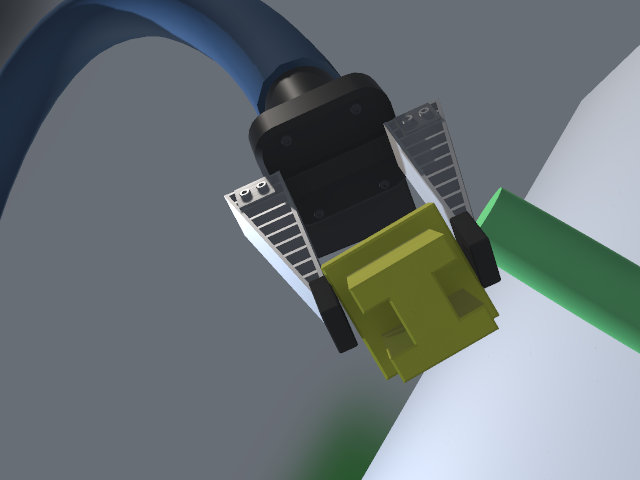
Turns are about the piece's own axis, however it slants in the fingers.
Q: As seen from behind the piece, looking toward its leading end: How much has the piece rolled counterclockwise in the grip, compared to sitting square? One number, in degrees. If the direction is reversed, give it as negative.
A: -6
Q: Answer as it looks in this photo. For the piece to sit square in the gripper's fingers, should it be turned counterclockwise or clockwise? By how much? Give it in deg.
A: clockwise, 6 degrees
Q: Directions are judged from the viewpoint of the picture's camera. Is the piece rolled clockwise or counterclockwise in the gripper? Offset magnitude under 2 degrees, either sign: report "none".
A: counterclockwise
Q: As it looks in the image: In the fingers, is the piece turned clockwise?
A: no
